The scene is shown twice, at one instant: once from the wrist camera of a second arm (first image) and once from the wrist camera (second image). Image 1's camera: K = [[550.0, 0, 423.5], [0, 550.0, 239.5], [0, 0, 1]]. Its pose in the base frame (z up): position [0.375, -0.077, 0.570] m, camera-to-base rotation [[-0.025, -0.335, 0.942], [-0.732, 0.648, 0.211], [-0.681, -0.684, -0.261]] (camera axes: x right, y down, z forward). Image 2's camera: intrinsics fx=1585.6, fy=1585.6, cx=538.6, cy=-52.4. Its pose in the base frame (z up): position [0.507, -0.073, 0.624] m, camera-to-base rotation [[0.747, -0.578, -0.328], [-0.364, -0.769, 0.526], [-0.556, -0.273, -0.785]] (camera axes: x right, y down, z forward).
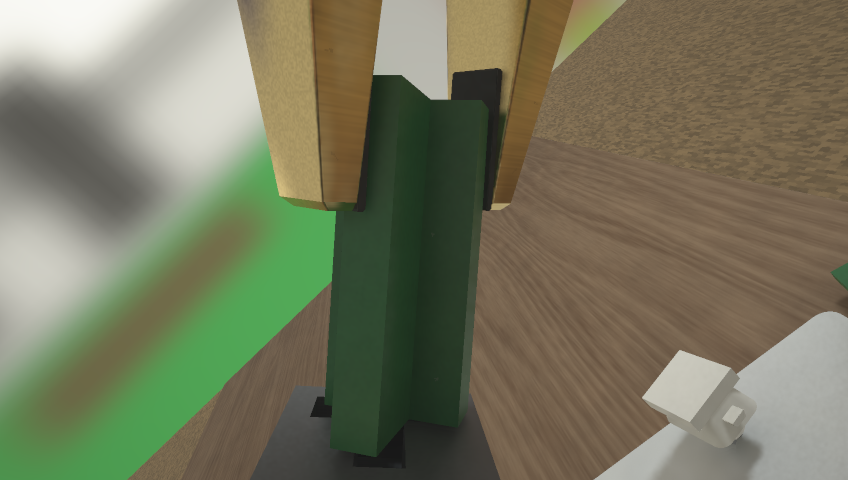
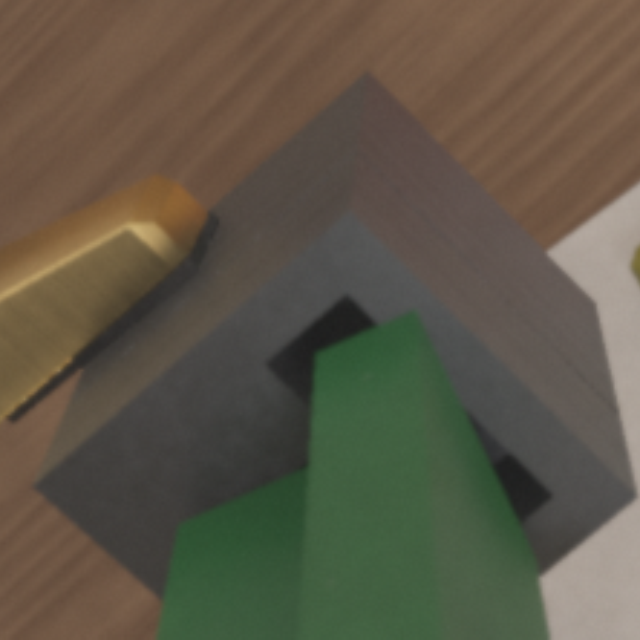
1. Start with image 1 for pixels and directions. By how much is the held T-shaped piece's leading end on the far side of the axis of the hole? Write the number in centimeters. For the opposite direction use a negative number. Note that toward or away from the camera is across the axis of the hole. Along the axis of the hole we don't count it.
0.00
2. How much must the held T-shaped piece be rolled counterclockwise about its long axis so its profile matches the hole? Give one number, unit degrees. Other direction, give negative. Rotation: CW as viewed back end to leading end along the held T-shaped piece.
19
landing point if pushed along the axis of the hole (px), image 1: (381, 428)
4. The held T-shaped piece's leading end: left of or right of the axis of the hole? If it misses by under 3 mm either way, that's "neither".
neither
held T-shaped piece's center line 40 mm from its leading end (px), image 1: (400, 136)
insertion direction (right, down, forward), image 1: [-0.07, 0.99, 0.11]
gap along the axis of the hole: 0.08 cm
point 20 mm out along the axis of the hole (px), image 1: (390, 289)
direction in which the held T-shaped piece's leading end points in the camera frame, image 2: [-0.11, -0.20, 0.97]
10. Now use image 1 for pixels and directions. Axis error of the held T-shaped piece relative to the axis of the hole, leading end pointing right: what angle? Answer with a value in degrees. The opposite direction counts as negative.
0
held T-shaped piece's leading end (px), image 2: (338, 498)
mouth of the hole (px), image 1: (381, 428)
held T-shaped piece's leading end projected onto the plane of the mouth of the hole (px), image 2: (338, 491)
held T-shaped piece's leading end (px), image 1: (381, 423)
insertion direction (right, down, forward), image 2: [-0.06, -0.23, 0.97]
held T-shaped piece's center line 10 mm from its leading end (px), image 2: (335, 585)
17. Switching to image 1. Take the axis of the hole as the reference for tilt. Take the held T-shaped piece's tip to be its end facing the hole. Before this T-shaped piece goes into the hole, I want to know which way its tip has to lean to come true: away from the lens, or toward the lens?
Away from the lens
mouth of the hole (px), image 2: (339, 492)
